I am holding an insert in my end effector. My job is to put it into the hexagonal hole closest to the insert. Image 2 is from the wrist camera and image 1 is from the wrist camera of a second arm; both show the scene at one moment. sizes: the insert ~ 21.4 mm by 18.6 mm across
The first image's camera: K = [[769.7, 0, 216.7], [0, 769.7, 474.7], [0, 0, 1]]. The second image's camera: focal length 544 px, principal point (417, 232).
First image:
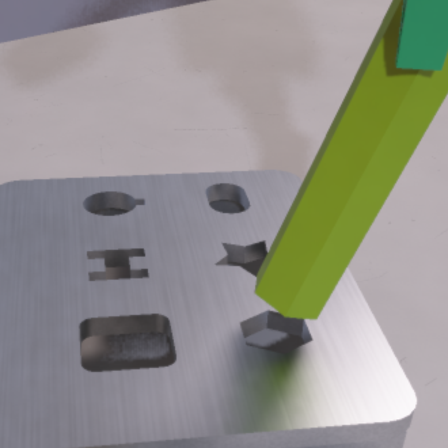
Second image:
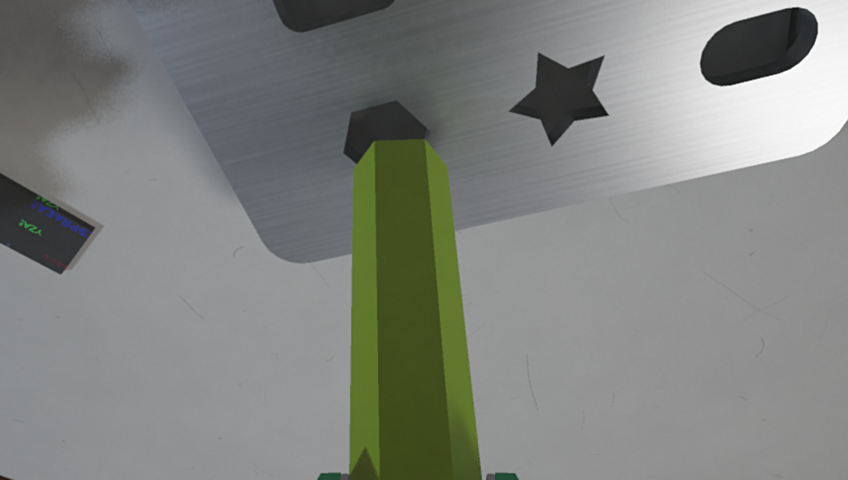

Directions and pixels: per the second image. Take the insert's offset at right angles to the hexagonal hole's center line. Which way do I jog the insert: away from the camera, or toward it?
toward
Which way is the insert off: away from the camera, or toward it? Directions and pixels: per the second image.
away
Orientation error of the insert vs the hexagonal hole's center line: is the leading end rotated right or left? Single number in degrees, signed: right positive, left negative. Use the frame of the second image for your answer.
-5
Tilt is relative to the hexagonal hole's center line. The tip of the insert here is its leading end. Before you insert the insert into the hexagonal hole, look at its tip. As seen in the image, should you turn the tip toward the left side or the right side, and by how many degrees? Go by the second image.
The right side, 5 degrees
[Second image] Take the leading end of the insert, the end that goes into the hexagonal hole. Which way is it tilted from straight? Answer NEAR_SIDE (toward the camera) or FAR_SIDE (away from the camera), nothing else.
NEAR_SIDE
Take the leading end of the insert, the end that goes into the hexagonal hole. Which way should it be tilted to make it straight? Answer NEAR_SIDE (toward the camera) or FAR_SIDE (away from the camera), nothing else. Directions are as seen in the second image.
FAR_SIDE
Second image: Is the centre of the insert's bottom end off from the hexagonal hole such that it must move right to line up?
No
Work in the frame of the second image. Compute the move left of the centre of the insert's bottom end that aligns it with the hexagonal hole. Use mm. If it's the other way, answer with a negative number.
4
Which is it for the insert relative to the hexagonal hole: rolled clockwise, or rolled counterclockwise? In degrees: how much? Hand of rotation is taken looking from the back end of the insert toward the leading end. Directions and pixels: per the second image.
Clockwise, 15°
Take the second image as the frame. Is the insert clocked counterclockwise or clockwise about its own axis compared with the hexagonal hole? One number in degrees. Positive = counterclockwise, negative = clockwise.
-15
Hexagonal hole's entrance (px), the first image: (275, 331)
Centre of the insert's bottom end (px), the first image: (286, 297)
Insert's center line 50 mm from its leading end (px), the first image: (379, 122)
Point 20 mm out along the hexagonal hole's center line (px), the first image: (281, 267)
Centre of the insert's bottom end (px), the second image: (400, 168)
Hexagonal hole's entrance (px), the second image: (386, 142)
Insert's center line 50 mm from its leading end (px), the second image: (411, 386)
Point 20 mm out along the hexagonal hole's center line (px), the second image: (381, 186)
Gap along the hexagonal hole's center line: 9 mm
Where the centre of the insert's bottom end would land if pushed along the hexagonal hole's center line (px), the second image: (401, 149)
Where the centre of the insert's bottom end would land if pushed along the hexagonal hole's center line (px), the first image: (283, 324)
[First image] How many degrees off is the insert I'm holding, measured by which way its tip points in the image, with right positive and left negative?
-21°
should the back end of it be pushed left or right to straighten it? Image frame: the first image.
left
